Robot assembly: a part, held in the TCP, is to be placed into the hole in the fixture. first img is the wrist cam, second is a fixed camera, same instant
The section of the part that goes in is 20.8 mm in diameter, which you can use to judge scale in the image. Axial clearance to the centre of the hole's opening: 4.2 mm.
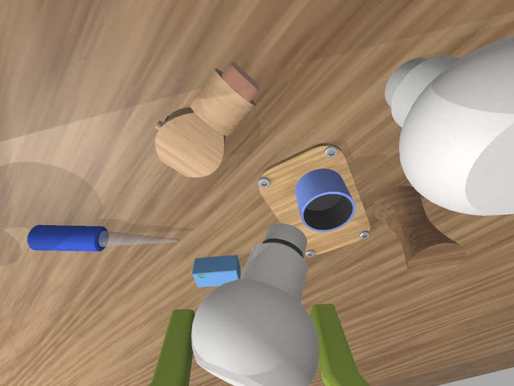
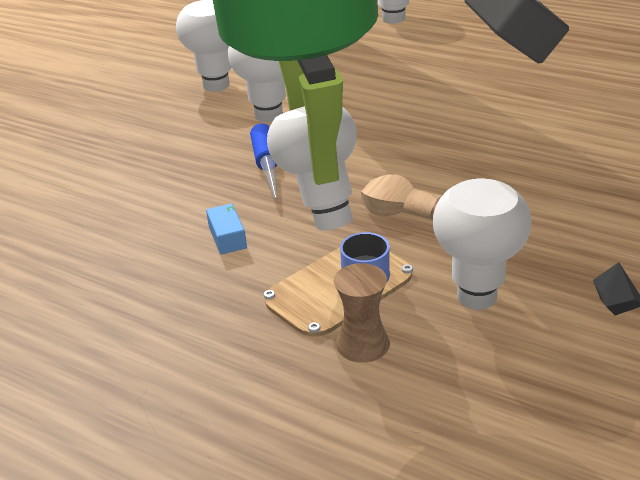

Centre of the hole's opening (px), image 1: [327, 213]
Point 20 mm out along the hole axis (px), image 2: [363, 216]
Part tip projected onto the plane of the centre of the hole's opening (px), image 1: [285, 230]
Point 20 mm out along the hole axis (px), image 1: [339, 244]
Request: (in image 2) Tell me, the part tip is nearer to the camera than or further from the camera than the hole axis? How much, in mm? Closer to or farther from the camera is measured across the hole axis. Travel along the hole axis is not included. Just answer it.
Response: 16.7 mm further
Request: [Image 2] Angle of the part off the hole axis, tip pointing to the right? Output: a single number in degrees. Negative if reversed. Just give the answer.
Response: 11
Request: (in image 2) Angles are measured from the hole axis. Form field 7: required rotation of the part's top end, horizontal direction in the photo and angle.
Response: Right, 11°
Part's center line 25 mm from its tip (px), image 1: [272, 280]
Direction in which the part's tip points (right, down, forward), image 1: [0.34, -0.69, 0.64]
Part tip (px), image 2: [334, 223]
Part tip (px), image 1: [286, 236]
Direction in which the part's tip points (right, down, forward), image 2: [0.25, 0.93, 0.28]
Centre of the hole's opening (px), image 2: [364, 246]
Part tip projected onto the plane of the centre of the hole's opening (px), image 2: [335, 230]
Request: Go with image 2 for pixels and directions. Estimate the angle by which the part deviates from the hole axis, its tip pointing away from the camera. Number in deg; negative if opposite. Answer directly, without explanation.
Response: -19
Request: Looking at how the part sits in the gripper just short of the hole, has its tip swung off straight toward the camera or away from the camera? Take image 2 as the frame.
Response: Its tip has swung 19° toward the camera.
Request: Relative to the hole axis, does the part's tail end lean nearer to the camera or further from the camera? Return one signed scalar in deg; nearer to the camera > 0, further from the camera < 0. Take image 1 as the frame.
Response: -1
